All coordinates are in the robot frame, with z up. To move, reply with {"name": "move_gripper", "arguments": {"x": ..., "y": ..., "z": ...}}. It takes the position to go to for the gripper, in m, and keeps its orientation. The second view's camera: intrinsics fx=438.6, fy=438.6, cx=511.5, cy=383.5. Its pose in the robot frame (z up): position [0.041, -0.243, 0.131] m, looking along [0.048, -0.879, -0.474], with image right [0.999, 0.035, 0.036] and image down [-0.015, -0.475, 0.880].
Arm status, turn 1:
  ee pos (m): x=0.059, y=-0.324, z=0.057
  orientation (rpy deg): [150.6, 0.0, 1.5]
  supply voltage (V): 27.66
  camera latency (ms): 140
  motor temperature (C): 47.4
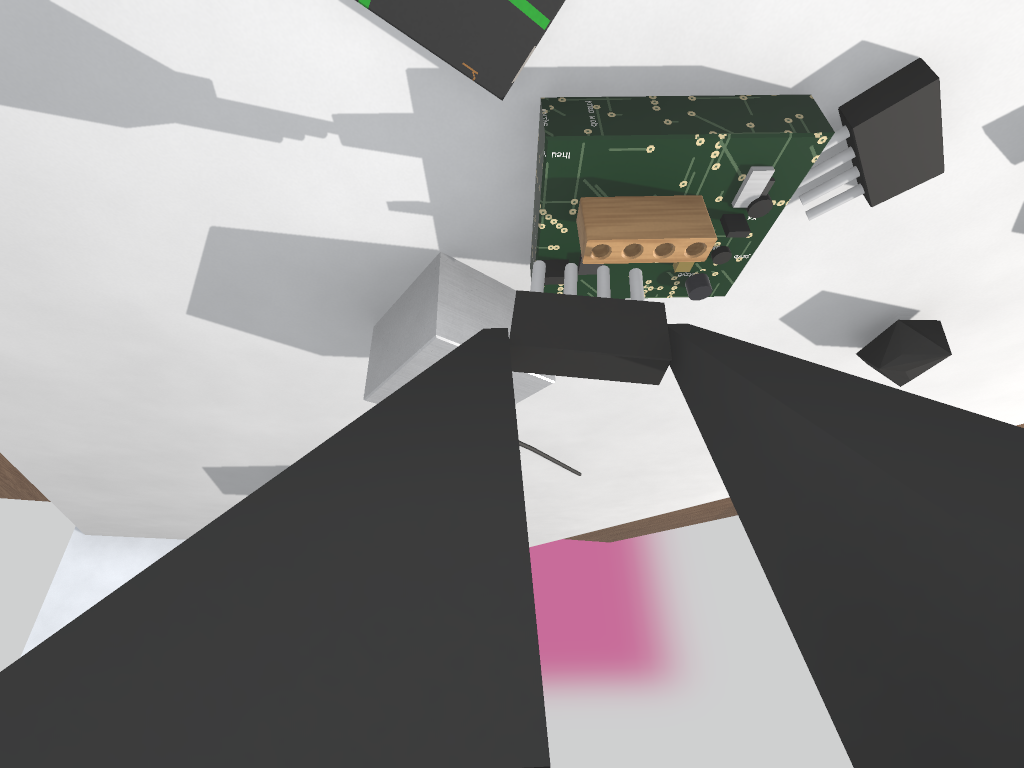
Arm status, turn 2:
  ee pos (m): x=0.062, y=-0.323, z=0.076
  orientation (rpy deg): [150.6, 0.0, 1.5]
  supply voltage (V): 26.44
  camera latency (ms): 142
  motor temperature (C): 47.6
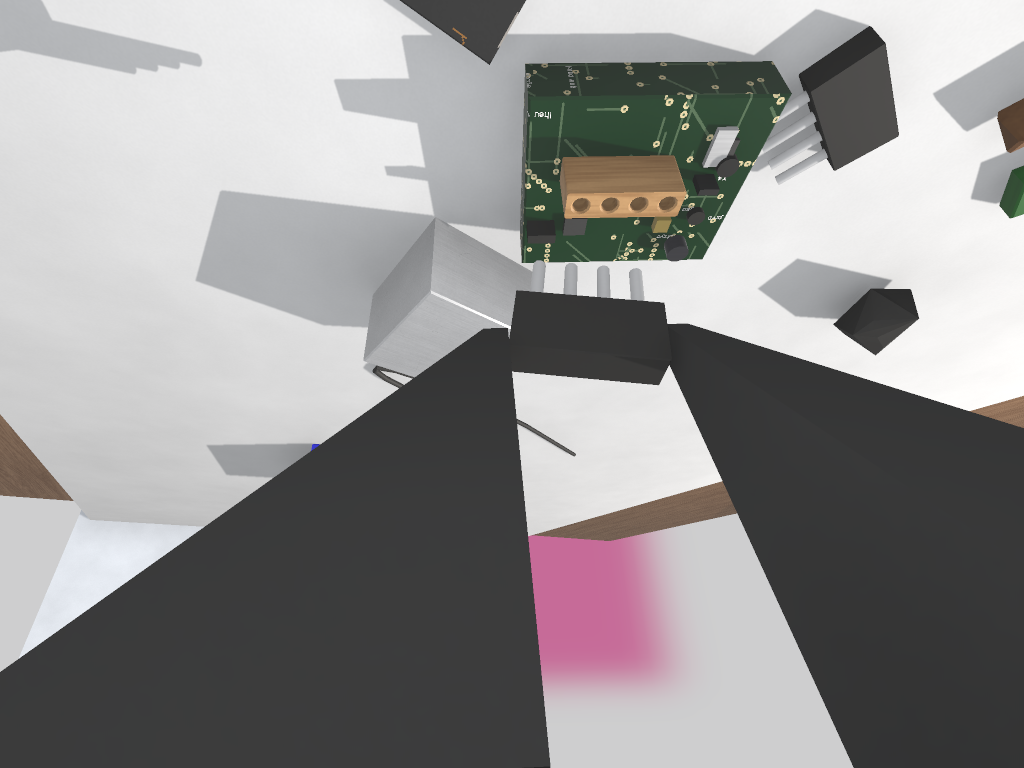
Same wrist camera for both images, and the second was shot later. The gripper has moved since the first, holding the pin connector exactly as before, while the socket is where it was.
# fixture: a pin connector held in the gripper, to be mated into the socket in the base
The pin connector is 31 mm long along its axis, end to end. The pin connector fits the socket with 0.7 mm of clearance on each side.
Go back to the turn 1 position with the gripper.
{"name": "move_gripper", "arguments": {"x": 0.059, "y": -0.324, "z": 0.057}}

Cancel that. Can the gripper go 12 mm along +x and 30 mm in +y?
{"name": "move_gripper", "arguments": {"x": 0.074, "y": -0.293, "z": 0.076}}

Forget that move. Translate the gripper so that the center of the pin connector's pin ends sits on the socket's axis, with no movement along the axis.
{"name": "move_gripper", "arguments": {"x": 0.075, "y": -0.322, "z": 0.076}}
